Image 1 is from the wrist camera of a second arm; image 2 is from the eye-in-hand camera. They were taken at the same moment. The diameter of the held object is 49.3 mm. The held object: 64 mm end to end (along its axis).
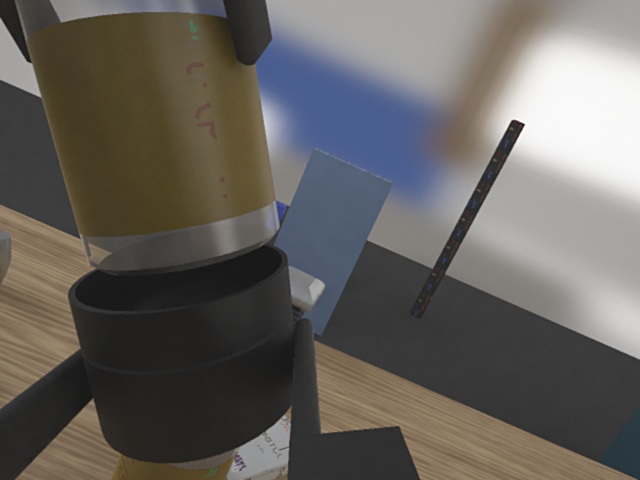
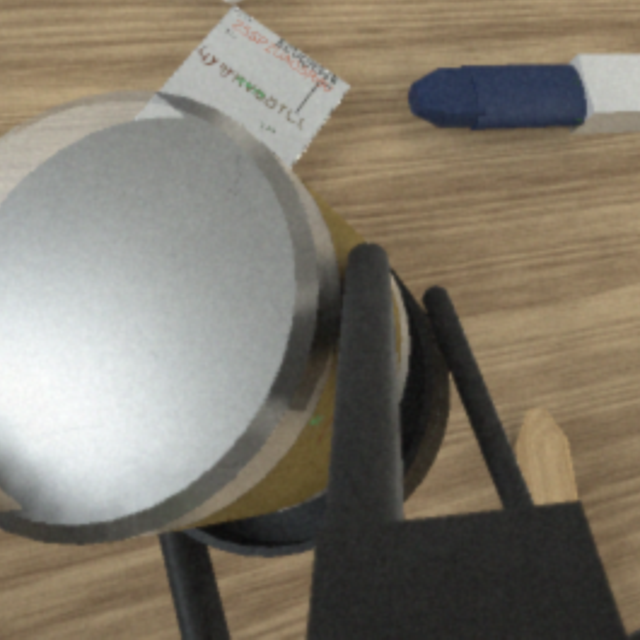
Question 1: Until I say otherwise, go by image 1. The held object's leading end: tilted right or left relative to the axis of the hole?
right
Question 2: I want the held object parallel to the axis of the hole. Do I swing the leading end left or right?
left
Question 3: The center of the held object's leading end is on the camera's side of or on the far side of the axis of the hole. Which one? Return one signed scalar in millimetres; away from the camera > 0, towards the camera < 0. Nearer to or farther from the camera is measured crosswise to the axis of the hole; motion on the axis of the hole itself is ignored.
3.6
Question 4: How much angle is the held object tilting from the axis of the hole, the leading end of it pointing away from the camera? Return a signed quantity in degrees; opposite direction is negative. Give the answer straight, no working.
-1
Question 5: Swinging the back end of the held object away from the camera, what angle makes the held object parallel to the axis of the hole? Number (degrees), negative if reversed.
-1
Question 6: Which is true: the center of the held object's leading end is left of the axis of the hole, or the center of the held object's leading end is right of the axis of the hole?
right
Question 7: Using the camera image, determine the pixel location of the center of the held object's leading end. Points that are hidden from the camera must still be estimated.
(190, 245)
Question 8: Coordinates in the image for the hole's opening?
(184, 268)
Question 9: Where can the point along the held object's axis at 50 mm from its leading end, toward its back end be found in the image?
(148, 46)
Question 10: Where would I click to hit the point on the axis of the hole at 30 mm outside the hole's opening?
(165, 153)
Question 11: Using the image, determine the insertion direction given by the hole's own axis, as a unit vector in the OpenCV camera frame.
[0.07, 0.96, 0.27]
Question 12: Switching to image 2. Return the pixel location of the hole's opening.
(273, 379)
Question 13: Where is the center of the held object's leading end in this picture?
(265, 351)
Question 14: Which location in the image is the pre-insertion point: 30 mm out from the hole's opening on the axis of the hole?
(224, 364)
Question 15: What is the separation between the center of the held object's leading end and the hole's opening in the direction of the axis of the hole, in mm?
5.1 mm
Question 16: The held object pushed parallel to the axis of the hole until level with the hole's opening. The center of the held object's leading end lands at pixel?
(272, 354)
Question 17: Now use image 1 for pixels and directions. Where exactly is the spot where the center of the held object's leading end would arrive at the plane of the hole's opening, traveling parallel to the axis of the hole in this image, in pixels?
(193, 263)
